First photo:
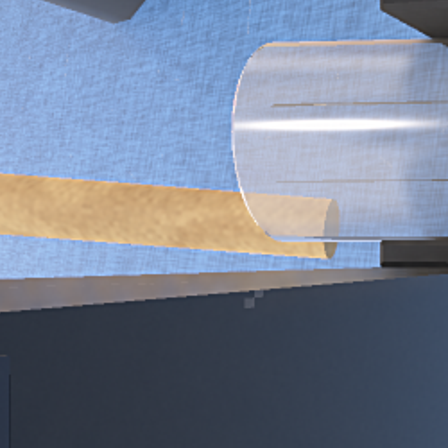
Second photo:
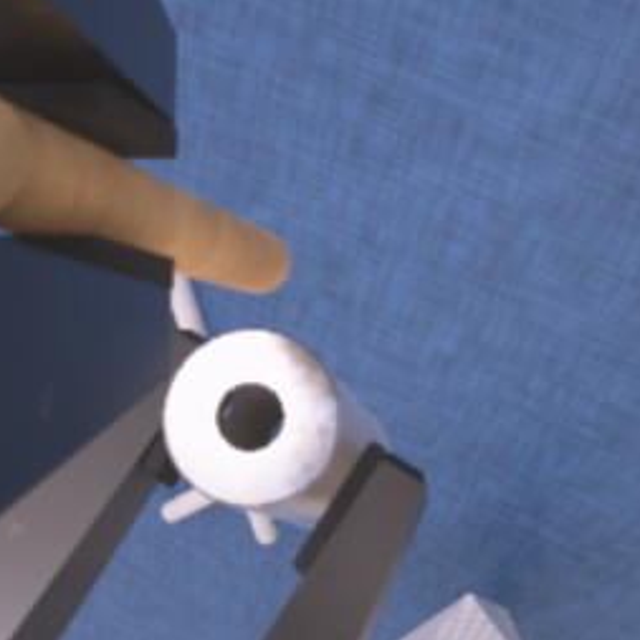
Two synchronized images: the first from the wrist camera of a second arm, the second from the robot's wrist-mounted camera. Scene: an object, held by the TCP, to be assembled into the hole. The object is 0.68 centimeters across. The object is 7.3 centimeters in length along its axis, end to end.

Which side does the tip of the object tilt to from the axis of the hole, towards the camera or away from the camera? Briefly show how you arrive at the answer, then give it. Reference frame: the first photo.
Tip at (331, 229)
30 mm back along its center line: (62, 208)
If it were straight, that would be at (84, 229)
The difference has a component of 24.1 px towards the camera
At about 5.87 px/mm, that's 24.1 / 5.87 = 4.1 mm
Its back end leans asin(4.1 / 30) = 8° that way, so its tip points away from the camera
Answer: away

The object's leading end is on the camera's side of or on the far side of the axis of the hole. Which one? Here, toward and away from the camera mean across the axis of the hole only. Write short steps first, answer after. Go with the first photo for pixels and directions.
The first photo: tip at (331, 229), hole at (279, 143)
The second photo: tip at (259, 262), hole at (250, 416)
Let g be the gap along the axis, d the offset away from the first photo's camera, and s the offset downward in the first photo
s ≈ 9.1 mm
In the first photo it looks -5.1 mm out along the axis: 0.9 g - 0.43 d + 0.02 s = -5.1
In the second photo it looks -14.7 mm across the axis (down is positive): -1.0 d - 0.09 s = -14.7
Solving: g = 0.8 mm, d = 13.9 mm
Answer: far side

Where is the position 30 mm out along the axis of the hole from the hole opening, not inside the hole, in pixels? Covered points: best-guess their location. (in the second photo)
(176, 372)

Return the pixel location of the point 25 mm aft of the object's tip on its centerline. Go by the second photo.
(199, 240)

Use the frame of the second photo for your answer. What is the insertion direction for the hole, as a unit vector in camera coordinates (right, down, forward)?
[0.20, 0.17, 0.96]

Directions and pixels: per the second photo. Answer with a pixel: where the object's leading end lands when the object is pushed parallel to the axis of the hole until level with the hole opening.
(260, 263)

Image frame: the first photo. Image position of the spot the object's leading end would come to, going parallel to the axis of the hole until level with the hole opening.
(337, 229)
